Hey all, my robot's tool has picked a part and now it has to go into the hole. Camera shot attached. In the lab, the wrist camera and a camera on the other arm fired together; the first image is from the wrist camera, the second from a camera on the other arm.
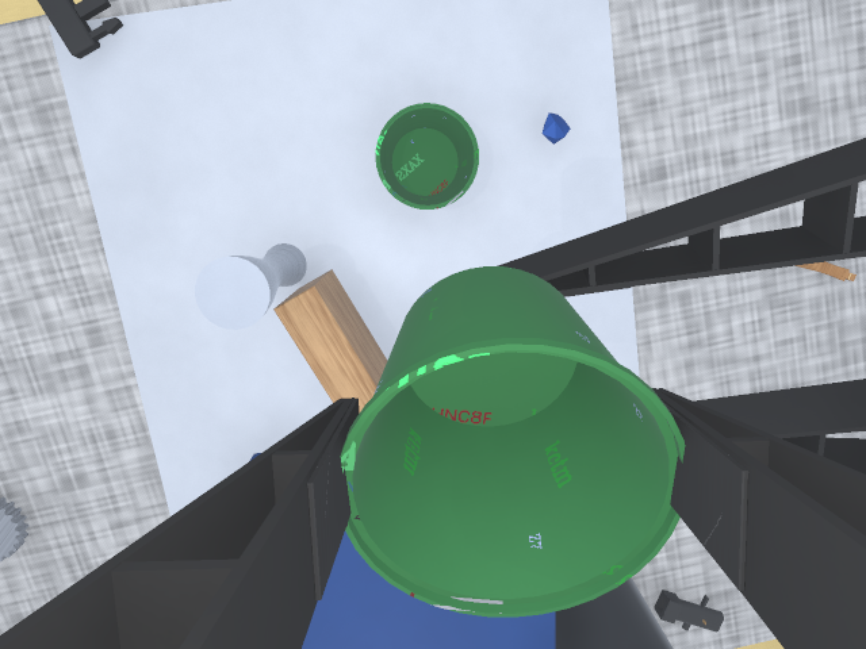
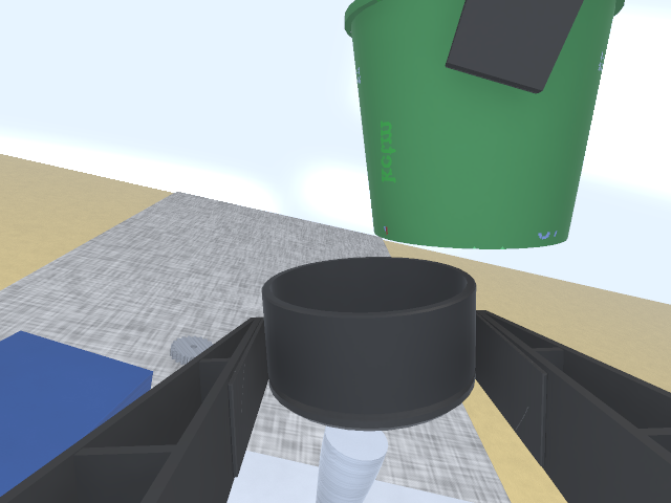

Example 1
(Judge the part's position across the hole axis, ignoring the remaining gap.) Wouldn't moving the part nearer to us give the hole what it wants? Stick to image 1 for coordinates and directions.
No
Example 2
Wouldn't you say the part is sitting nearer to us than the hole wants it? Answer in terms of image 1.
Yes
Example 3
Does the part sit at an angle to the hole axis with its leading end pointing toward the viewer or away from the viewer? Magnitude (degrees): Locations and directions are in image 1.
away, 2.2°
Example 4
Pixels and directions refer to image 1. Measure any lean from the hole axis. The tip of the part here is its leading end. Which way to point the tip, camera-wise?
Toward the camera.
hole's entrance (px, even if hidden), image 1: (495, 406)
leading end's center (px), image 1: (489, 352)
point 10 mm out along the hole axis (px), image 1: (499, 429)
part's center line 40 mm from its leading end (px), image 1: (505, 460)
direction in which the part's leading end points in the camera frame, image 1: [0.01, -0.43, 0.90]
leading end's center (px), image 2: (465, 232)
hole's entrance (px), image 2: (367, 279)
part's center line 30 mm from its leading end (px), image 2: (470, 104)
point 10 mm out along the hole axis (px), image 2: (365, 240)
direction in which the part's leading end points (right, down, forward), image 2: [0.01, 0.99, 0.16]
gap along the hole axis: 11 mm
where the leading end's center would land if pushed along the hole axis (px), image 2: (465, 275)
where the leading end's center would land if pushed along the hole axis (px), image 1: (485, 330)
